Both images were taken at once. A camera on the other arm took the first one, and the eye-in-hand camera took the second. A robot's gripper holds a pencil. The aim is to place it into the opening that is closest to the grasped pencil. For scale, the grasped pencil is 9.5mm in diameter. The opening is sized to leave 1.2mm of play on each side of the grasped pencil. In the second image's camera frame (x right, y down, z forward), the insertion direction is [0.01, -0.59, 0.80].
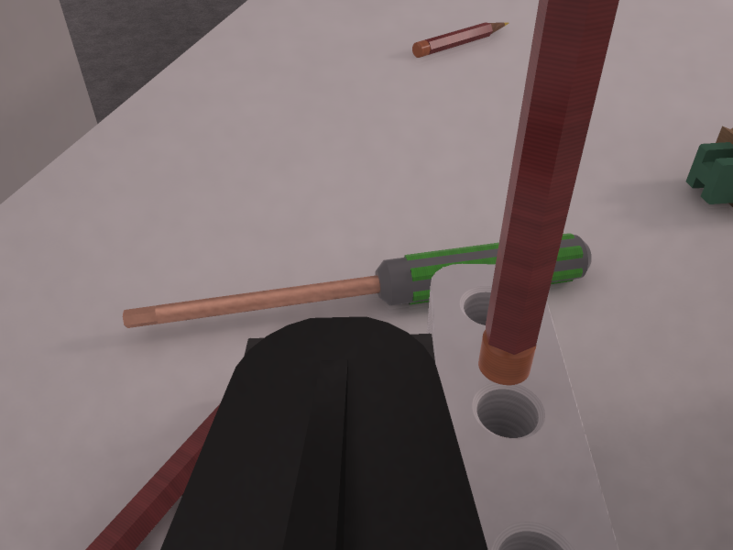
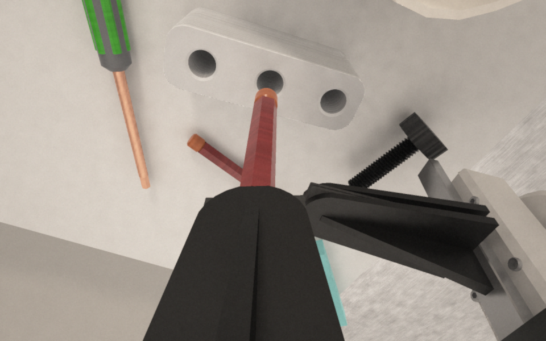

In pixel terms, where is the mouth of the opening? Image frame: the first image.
(508, 409)

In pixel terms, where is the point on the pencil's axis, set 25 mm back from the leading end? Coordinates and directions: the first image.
(524, 262)

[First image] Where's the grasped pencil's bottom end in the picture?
(503, 369)

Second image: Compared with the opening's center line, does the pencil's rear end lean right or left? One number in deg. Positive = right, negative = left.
-1

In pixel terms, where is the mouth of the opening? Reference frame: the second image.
(270, 84)

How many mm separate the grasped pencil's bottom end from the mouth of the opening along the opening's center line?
10 mm

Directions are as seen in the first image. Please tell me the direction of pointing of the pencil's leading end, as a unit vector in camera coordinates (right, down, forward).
[0.00, 0.79, 0.62]

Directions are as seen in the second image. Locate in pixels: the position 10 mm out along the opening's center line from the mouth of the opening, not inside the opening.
(269, 93)

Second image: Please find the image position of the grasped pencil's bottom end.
(266, 98)

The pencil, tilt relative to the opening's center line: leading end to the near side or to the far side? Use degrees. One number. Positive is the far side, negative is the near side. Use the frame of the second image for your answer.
1

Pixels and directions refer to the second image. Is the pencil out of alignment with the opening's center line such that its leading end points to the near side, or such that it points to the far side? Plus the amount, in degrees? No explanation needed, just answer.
1° to the far side

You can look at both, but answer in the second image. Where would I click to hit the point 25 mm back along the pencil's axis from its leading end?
(263, 125)

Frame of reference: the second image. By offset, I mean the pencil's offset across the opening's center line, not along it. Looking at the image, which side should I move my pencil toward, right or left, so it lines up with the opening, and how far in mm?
Right, 1 mm

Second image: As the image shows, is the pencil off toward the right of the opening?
No

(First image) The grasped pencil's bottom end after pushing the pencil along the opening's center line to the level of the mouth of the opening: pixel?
(496, 405)

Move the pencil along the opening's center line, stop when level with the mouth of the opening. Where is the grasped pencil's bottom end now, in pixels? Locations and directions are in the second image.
(266, 88)

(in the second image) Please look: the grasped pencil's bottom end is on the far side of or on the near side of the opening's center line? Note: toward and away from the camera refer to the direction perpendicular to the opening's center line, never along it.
far side

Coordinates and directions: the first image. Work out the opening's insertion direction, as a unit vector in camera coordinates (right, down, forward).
[0.01, 0.77, 0.64]
